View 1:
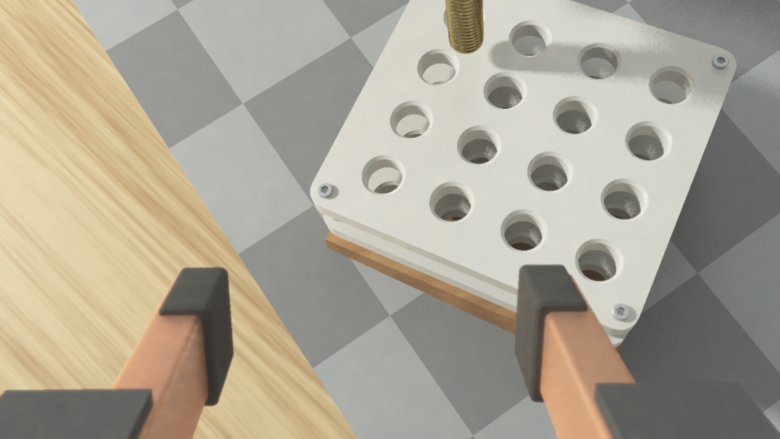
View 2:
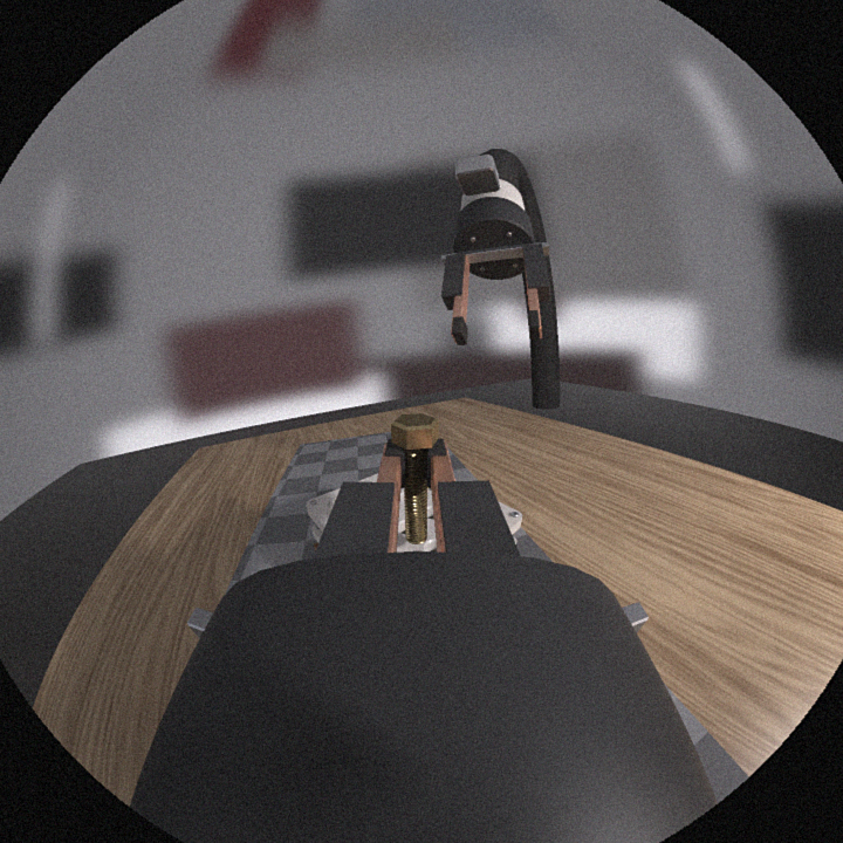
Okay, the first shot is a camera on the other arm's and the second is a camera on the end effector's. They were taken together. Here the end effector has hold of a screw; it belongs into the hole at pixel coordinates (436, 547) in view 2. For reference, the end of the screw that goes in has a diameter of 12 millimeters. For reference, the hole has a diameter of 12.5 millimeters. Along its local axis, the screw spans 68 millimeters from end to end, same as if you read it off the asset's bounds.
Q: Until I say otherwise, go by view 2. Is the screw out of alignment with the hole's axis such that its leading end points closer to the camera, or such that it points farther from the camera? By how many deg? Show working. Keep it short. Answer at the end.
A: If it were straight, the screw would be seen about 48° from end-on
It's seen about 48° from end-on
Its tail end leans 48 - 48 = 0°
So: 0 degrees
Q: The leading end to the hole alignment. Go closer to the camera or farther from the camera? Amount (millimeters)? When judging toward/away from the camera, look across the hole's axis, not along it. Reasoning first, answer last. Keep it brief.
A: View 2: leading end at (416, 537), hole at (436, 547)
View 1: leading end at (466, 39), hole at (438, 67)
Let g be the gap along the axis, d the offset away from view 2's camera, and s the offset to the right in view 2
s ≈ -11.2 mm
In view 2 it looks 4.8 mm out along the axis: 0.72 g + 0.69 d + 0.03 s = 4.8
In view 1 it looks 7.7 mm out along the axis: 0.51 g - 0.82 d - 0.24 s = 7.7
Solving: g = 8.1 mm, d = -1.0 mm
So: farther, 1.0 mm
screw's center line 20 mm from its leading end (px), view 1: (464, 5)
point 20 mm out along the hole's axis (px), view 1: (434, 35)
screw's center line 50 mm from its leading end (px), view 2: (415, 456)
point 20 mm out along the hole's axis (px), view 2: (437, 520)
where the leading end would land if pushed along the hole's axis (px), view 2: (416, 548)
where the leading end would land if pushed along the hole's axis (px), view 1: (467, 52)
